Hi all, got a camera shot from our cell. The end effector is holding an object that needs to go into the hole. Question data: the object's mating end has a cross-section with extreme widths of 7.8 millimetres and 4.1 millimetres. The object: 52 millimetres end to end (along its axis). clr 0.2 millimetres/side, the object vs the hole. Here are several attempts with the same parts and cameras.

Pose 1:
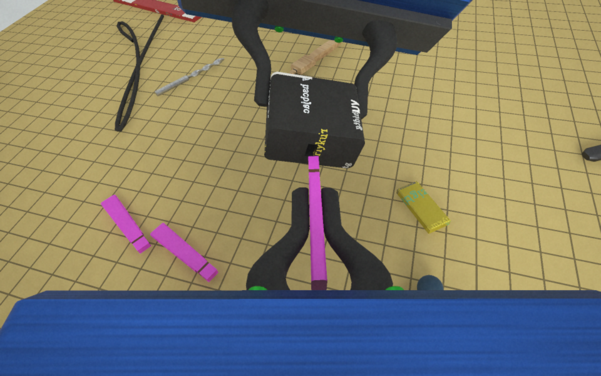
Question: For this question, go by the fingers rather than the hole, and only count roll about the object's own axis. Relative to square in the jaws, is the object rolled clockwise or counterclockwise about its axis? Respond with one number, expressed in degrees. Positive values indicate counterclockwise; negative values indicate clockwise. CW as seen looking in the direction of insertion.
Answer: 3
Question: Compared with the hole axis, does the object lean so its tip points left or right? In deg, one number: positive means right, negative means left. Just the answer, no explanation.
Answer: 0
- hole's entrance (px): (311, 150)

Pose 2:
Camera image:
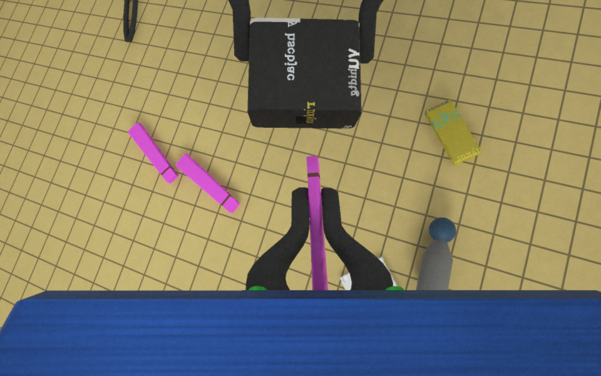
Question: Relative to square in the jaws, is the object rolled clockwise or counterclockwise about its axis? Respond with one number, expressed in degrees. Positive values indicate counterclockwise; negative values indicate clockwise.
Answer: 10
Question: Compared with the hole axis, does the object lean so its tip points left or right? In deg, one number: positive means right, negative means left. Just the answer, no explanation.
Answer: -3
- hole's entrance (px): (301, 120)

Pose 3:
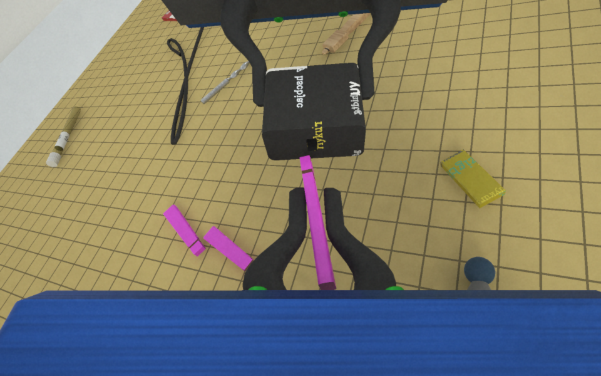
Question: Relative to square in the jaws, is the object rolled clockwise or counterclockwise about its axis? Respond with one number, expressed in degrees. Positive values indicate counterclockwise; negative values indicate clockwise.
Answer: 12
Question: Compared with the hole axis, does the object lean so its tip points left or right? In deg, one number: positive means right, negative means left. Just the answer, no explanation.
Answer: -7
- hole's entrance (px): (312, 145)

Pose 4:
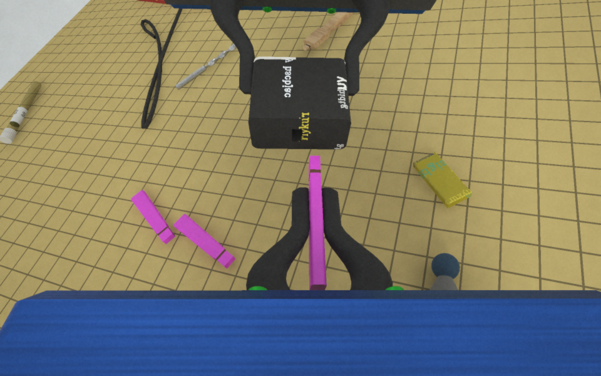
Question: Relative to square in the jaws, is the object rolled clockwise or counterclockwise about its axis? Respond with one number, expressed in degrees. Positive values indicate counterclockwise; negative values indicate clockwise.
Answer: -2
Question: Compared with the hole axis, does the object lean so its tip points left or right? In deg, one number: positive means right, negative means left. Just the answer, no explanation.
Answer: 0
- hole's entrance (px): (297, 135)

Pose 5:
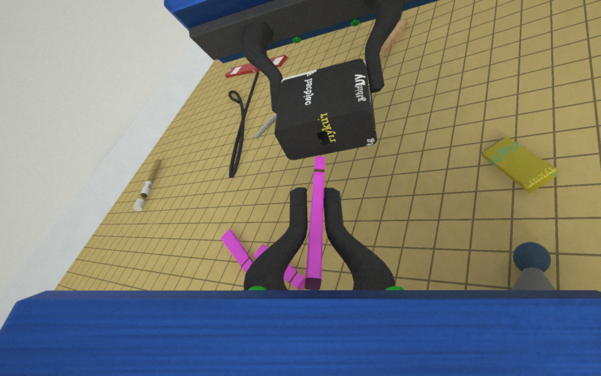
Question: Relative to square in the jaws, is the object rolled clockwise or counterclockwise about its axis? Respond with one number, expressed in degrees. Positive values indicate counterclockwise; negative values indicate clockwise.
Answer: 0
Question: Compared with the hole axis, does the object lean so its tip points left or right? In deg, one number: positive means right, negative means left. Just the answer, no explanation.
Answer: 1
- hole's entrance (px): (323, 138)

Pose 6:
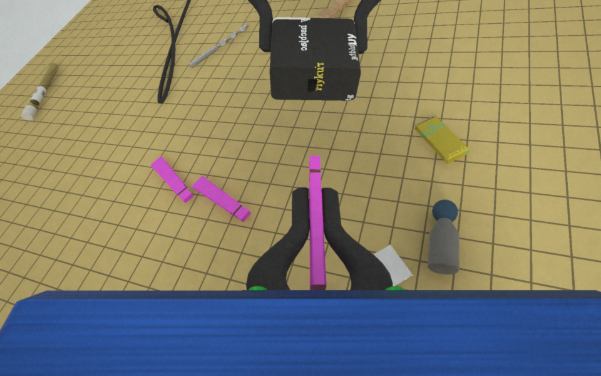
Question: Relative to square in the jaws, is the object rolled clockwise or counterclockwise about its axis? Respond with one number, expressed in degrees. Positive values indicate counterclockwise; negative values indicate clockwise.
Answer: 0
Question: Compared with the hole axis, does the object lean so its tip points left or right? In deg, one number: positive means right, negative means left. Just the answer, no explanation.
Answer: 0
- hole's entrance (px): (312, 85)

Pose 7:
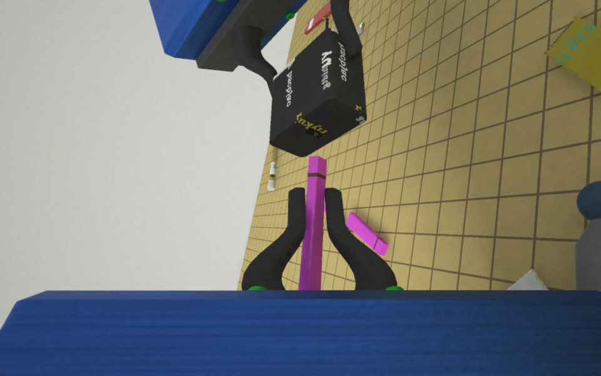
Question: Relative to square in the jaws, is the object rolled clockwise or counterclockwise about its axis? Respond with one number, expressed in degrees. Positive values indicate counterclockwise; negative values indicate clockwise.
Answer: 31
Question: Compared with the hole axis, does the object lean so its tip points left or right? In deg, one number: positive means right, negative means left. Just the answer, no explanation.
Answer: 4
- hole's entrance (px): (314, 133)

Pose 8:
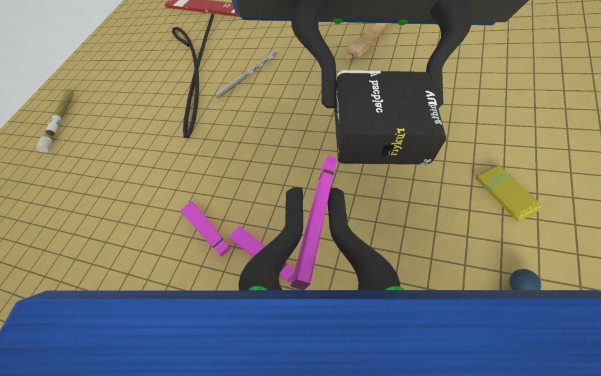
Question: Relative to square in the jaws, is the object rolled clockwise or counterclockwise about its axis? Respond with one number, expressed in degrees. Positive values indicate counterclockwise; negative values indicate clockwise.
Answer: -12
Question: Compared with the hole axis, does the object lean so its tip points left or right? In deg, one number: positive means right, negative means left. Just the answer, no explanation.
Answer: 13
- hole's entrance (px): (387, 151)
